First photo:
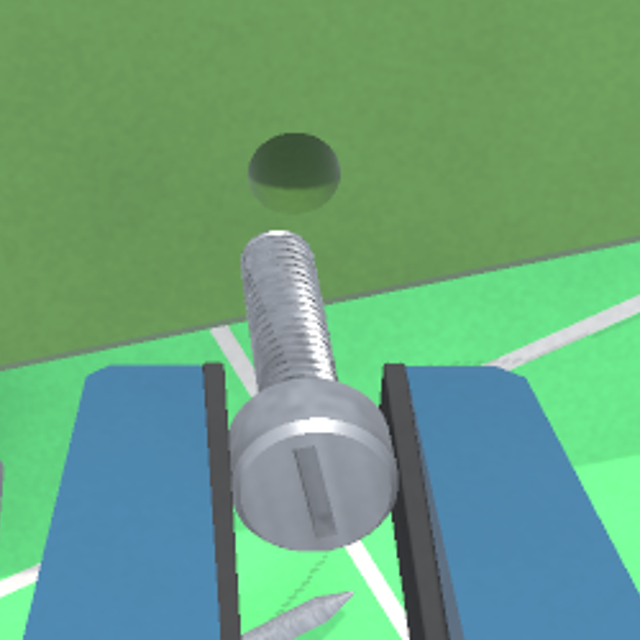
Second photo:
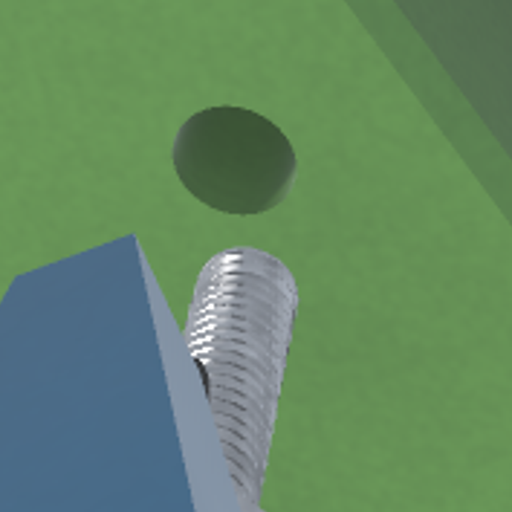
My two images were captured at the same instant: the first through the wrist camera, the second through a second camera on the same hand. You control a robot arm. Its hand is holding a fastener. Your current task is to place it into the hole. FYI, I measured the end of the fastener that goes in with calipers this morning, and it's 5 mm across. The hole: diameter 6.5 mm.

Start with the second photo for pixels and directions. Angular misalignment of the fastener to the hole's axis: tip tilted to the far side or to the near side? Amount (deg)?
3 deg to the far side
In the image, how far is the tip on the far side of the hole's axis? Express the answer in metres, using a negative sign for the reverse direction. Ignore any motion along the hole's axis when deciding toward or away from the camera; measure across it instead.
0.0004
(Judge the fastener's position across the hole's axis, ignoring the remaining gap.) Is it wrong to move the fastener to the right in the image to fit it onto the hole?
Yes
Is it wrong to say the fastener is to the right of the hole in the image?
No
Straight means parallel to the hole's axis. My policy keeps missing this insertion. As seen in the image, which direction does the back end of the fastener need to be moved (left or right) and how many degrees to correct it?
Left, 2 degrees
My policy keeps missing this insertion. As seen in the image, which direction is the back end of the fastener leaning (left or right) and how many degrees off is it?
Right, 2 degrees
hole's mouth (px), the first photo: (294, 174)
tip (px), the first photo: (276, 259)
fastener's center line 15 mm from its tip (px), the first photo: (301, 406)
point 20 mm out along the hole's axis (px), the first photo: (322, 336)
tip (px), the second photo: (248, 289)
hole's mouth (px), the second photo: (234, 160)
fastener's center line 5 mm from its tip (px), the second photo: (232, 356)
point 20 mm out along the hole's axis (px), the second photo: (143, 439)
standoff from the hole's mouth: 0.0083 m
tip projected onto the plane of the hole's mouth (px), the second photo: (278, 183)
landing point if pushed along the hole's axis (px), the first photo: (267, 196)
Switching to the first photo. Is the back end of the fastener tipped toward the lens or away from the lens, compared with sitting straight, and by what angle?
Away from the lens, 4°
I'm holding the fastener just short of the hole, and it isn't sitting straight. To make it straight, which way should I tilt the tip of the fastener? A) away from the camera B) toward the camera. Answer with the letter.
A
